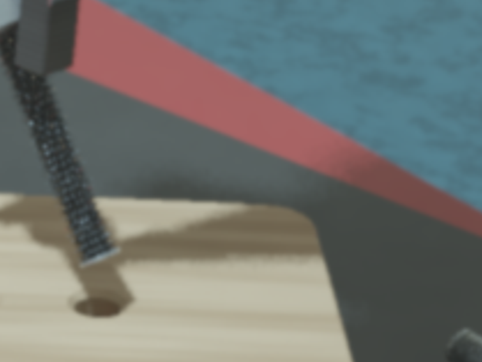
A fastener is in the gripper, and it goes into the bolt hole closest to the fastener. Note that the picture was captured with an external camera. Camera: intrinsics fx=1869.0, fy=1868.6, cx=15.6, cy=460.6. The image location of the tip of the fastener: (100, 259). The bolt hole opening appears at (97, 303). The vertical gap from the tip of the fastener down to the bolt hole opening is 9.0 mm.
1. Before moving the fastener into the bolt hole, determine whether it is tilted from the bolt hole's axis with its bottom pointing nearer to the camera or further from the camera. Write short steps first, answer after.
If it were straight, the fastener would be seen about 63° from end-on
It's seen about 87° from end-on
Its rear end leans 87 - 63 = 24° further from the camera, so its bottom points nearer to the camera
=> nearer
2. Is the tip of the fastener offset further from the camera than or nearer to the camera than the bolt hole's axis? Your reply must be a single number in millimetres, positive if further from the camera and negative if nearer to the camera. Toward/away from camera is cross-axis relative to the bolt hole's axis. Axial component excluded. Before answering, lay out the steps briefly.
Bottom at (100, 259), bolt hole at (97, 303)
Gap along the axis ≈ 9.0 mm
Pushed straight in, it lands at (96, 303)
Its miss has a component of 0.6 px nearer to the camera
Scale that way ≈ 2.68 px/mm
Offset = 0.6 / 2.68 = 0.2 mm
=> -0.2
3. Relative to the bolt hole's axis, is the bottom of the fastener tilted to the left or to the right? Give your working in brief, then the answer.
Bottom at (100, 259)
30 mm back along its center line: (36, 100)
If it were straight, that would be at (112, 100)
The difference has a component of 76.7 px to the left
At about 5.82 px/mm, that's 76.7 / 5.82 = 13.2 mm
Its rear end leans asin(13.2 / 30) = 26° that way, so its bottom points to the right
=> right
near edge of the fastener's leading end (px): (96, 262)
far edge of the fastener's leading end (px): (104, 256)
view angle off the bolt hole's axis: 61 degrees
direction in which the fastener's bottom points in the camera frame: [0.38, 0.92, 0.14]
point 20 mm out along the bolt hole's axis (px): (105, 202)
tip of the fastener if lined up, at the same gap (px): (101, 259)
